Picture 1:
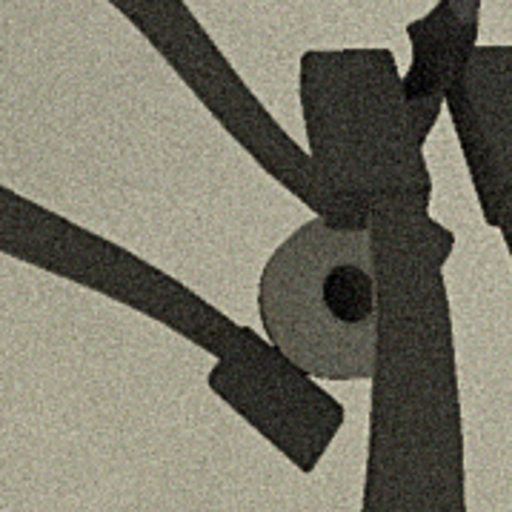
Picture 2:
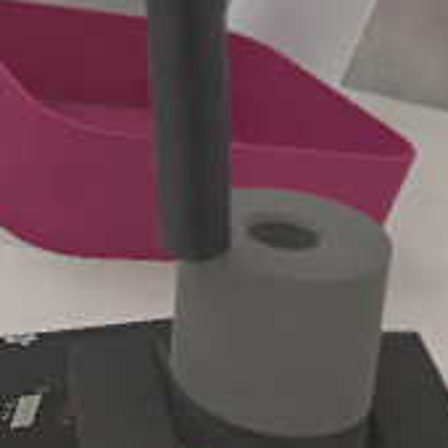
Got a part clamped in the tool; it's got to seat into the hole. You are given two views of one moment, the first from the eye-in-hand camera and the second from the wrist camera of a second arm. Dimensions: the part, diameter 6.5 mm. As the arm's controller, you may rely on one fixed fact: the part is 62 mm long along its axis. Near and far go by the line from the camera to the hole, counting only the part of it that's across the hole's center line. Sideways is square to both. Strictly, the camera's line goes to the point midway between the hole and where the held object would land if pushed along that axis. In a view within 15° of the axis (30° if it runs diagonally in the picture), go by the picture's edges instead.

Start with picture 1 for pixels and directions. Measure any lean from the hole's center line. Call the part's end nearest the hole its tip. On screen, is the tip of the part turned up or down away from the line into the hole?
down

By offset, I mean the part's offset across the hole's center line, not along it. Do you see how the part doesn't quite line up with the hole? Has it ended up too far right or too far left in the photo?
It's ended up too far right.

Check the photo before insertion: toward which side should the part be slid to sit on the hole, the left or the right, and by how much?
The left, 2.5 mm

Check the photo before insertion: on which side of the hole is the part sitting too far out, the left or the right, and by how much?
The right, 2.5 mm

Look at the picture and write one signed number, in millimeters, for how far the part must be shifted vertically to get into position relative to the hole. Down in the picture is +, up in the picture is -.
+10.4 mm

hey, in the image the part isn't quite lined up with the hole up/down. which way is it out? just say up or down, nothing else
up
